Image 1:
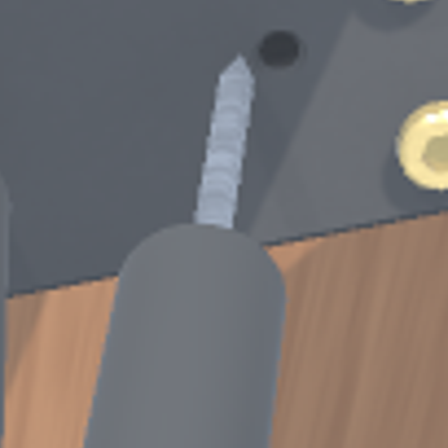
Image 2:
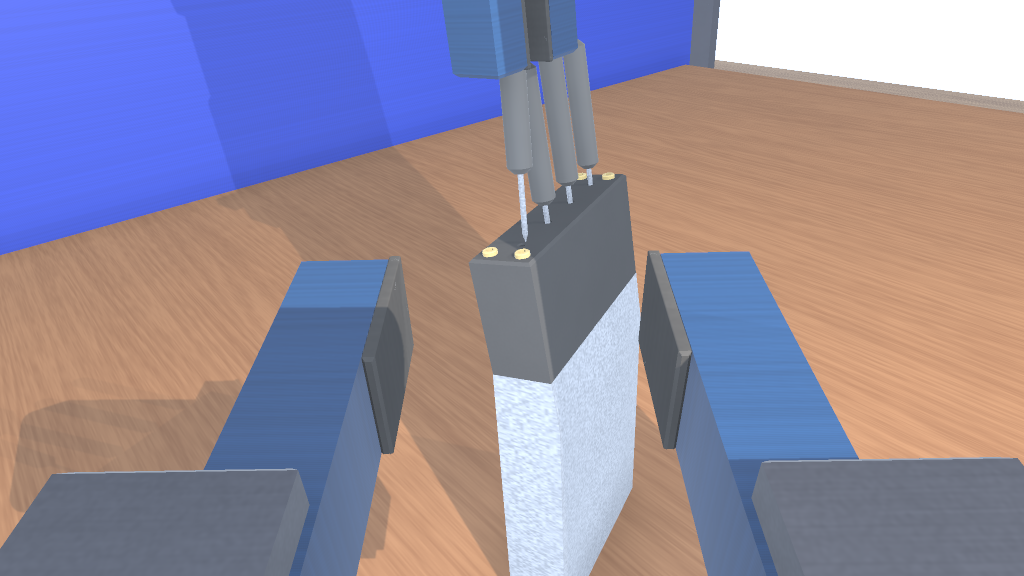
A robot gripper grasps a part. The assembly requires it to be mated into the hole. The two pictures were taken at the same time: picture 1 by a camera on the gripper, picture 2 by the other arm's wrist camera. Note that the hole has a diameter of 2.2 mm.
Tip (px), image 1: (240, 57)
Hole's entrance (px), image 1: (280, 54)
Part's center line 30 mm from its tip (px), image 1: (192, 349)
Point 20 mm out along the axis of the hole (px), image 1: (304, 241)
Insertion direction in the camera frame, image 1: [0.00, -0.64, 0.77]
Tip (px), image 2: (525, 241)
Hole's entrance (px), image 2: (521, 244)
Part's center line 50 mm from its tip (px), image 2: (513, 87)
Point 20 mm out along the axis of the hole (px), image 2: (511, 188)
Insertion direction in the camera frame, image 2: [0.17, 0.89, 0.43]
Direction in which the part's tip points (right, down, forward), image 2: [0.08, 0.93, 0.35]
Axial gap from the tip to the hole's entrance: 0.02 cm
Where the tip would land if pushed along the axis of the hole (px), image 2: (525, 242)
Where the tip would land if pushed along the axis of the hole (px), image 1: (240, 56)
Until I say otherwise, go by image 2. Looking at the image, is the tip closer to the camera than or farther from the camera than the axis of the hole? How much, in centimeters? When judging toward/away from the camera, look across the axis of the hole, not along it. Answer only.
Farther, 0.17 cm
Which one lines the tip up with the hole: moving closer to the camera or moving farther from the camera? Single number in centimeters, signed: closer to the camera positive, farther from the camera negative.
0.17
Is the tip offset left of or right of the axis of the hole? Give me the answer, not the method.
Right
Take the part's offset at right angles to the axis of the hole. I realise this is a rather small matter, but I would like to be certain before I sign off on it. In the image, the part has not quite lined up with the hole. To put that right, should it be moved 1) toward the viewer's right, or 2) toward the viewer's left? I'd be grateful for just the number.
2
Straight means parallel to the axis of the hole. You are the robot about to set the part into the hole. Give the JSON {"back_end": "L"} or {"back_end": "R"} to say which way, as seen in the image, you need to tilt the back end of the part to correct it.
{"back_end": "L"}
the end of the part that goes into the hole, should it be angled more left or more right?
right
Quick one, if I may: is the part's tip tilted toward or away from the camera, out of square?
Toward
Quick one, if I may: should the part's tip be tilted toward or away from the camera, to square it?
Away
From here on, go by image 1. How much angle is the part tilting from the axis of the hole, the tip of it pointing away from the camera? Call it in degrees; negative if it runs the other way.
1
